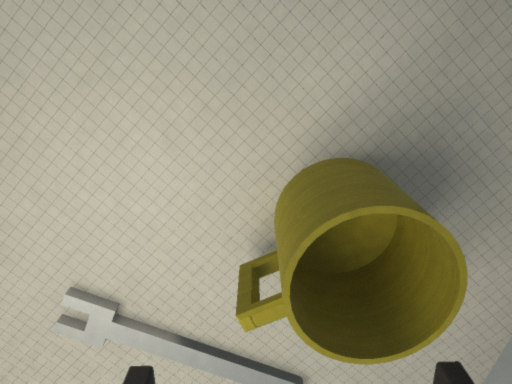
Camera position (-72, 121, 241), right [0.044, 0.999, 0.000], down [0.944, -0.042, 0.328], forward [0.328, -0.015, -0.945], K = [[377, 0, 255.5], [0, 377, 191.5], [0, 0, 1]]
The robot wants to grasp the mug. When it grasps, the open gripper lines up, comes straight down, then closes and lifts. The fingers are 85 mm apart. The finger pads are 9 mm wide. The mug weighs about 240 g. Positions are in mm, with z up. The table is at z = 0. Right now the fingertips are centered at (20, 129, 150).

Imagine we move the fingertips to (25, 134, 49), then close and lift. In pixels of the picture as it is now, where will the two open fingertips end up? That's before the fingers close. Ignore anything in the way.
(210, 243) and (361, 241)

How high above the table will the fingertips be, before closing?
49 mm

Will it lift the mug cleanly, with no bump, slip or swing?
Yes
